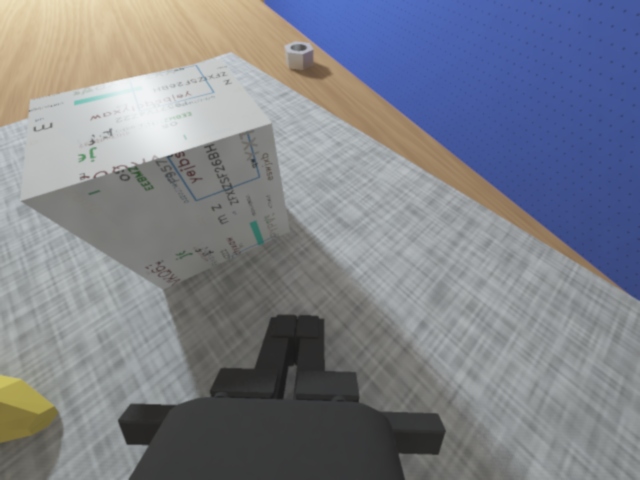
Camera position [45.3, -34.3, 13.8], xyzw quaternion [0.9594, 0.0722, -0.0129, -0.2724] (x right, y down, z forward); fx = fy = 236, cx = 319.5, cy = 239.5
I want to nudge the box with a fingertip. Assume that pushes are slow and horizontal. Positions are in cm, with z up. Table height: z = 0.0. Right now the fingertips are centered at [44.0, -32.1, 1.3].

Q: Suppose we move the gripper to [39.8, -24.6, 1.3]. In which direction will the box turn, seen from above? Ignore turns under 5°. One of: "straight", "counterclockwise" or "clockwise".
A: counterclockwise

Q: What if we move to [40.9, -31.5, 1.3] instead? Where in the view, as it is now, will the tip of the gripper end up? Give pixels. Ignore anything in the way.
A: [241, 308]

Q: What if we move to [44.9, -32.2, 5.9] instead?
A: [312, 310]

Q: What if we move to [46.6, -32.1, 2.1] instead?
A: [349, 334]

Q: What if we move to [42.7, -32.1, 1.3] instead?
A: [272, 325]
